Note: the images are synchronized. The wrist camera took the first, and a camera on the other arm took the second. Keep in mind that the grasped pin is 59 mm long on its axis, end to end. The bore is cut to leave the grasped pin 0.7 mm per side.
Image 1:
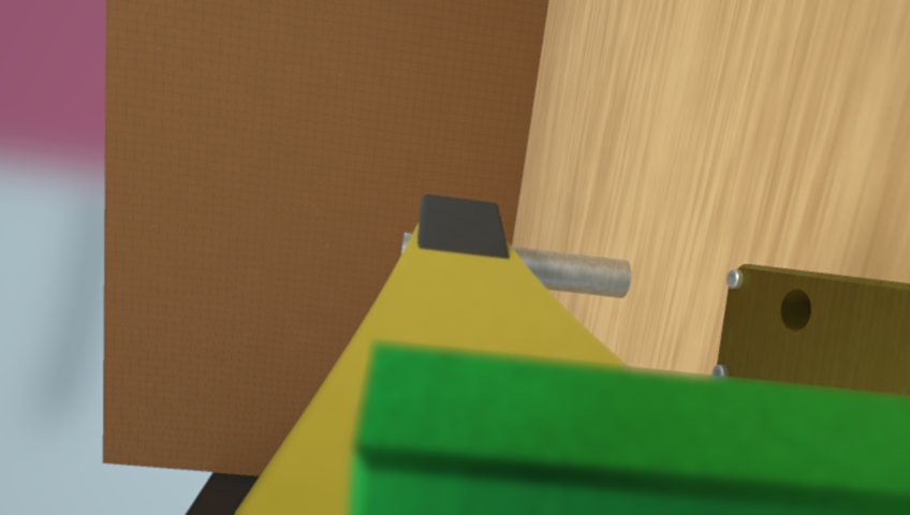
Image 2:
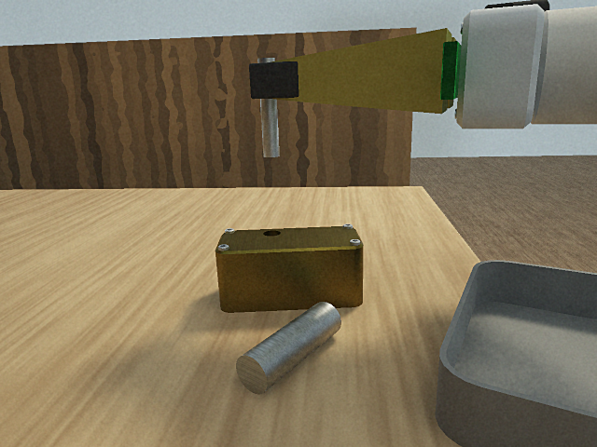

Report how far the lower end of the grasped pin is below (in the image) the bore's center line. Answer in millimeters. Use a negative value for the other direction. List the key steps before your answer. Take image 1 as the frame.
Tip at (623,279), bore at (795,310)
Gap along the axis ≈ 50.6 mm
Pushed straight in, it lands at (802,299)
Its miss has a component of 10.9 px toward the top of the picture
Scale that way ≈ 3.65 px/mm
Offset = 10.9 / 3.65 = 3.0 mm
Final answer: -3.0
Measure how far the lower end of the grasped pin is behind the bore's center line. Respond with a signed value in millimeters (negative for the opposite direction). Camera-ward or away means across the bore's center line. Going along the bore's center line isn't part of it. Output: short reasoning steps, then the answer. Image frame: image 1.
Image 1: tip at (623,279), bore at (795,310)
Image 2: tip at (271,156), bore at (271,233)
Let g be the gap along the axis, d the offset away from image 1's camera, and s the offset downward in image 1
s ≈ -3.0 mm
In image 1 it looks 38.8 mm out along the axis: 0.79 g + 0.61 d + 0.01 s = 38.8
In image 2 it looks 2.3 mm across the axis (right is positive): -1.0 d + 0.03 s = 2.3
Solving: g = 51.0 mm, d = -2.4 mm
Final answer: -2.4
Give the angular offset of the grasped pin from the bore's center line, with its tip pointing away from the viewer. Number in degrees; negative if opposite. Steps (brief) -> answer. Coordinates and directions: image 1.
If it were straight, the grasped pin would be seen about 68° from end-on
It's seen about 68° from end-on
Its back end leans 68 - 68 = 0°
Final answer: 0
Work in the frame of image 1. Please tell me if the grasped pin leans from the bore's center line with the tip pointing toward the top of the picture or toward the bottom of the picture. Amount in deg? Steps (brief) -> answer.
Tip at (623,279)
50 mm back along its center line: (435,256)
If it were straight, that would be at (435,257)
The difference has a component of 0.7 px toward the top of the picture
At about 3.89 px/mm, that's 0.7 / 3.89 = 0.2 mm
Its back end leans asin(0.2 / 50) = 0° that way
Final answer: 0 degrees
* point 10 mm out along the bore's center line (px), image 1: (761,306)
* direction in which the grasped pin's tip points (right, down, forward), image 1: [0.99, 0.12, 0.07]
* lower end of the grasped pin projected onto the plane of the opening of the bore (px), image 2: (275,231)
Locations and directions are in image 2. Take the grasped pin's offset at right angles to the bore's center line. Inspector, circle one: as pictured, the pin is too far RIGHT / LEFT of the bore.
Right
